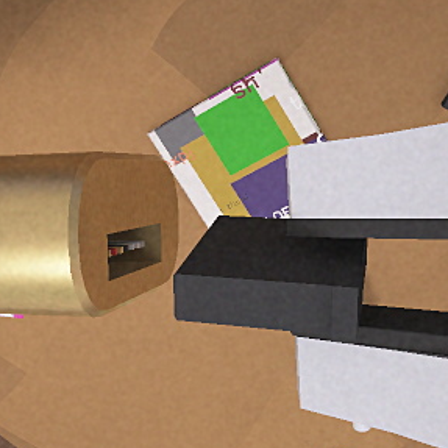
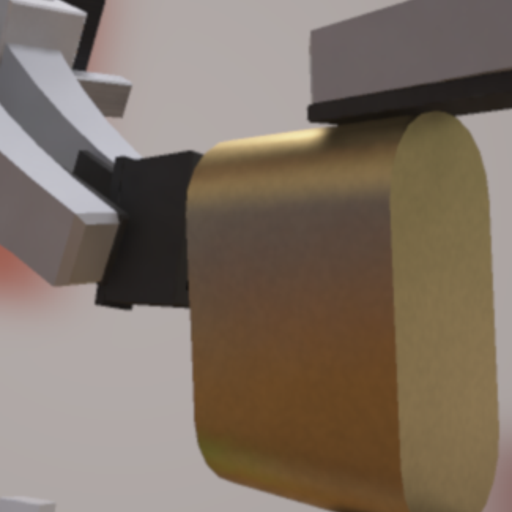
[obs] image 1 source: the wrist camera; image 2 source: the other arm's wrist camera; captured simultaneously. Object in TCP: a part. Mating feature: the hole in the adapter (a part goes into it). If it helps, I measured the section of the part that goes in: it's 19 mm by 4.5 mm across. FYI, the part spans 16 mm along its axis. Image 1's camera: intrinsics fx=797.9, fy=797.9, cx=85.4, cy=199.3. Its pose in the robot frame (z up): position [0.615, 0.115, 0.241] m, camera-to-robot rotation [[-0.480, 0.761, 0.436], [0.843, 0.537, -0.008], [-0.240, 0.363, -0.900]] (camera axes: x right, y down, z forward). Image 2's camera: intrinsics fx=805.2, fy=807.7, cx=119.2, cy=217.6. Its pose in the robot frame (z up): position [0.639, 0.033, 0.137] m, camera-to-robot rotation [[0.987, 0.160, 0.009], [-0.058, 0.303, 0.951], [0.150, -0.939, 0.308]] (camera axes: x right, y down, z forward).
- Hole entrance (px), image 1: (137, 249)
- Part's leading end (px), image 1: (197, 262)
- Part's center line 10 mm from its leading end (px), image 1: (298, 269)
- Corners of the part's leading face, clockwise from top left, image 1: (216, 215), (217, 253), (173, 320), (172, 273)
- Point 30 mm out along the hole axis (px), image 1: (418, 250)
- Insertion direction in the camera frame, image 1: [-0.93, 0.02, 0.38]
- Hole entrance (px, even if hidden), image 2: (255, 304)
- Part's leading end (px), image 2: (196, 229)
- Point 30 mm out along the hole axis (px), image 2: (91, 293)
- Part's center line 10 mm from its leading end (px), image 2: (145, 232)
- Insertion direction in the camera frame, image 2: [0.64, -0.03, -0.77]
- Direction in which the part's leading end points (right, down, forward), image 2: [0.60, -0.05, -0.80]
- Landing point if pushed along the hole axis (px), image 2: (254, 227)
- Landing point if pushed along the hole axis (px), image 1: (111, 261)
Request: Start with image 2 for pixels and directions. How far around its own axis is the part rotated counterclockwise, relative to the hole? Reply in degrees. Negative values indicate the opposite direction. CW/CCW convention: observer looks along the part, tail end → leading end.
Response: 13
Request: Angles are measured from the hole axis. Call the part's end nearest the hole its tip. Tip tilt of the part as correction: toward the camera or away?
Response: As correction, the tip should be tilted 3° away from the camera.
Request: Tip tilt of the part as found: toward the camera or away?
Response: As found, the tip is tilted 3° toward the camera.
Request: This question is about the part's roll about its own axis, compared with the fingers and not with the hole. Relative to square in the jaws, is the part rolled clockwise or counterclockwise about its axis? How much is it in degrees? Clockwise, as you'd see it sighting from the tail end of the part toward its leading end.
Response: 13° counterclockwise
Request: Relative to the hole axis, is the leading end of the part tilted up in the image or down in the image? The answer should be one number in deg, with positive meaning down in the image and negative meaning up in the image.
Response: -1
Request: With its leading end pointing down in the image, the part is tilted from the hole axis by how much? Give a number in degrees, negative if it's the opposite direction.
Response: -1
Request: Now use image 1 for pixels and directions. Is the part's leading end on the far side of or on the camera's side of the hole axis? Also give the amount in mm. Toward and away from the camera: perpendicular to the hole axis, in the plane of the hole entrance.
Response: 8 mm to the camera's side
